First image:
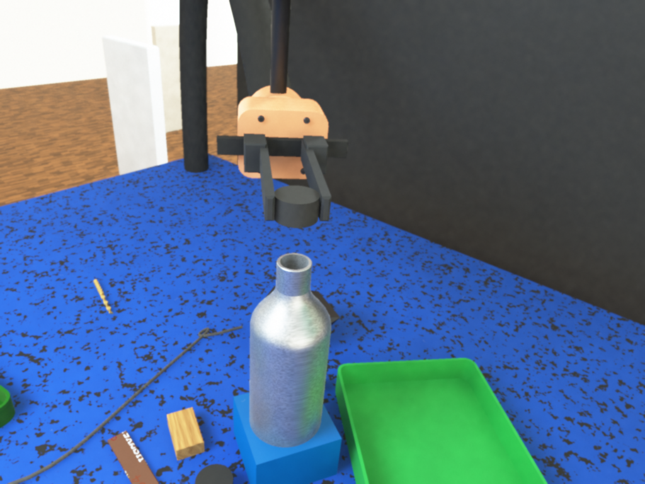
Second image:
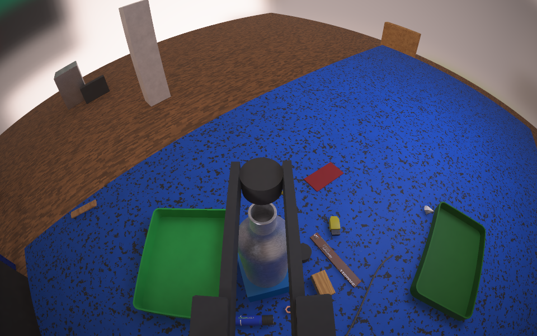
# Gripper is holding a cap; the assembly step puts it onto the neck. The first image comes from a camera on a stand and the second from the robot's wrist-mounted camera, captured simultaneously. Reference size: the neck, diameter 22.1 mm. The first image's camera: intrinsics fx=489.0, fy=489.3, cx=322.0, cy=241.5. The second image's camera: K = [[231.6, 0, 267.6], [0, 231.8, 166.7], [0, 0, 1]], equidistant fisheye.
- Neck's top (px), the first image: (294, 261)
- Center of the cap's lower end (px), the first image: (295, 218)
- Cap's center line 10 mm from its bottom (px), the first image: (296, 202)
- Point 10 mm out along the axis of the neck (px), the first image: (295, 247)
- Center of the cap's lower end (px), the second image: (262, 188)
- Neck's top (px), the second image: (262, 211)
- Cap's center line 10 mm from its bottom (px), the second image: (261, 178)
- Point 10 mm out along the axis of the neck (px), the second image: (261, 204)
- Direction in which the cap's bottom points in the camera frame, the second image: [0.01, 0.68, 0.74]
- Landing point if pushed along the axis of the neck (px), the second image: (263, 212)
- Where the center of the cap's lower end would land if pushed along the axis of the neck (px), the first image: (293, 261)
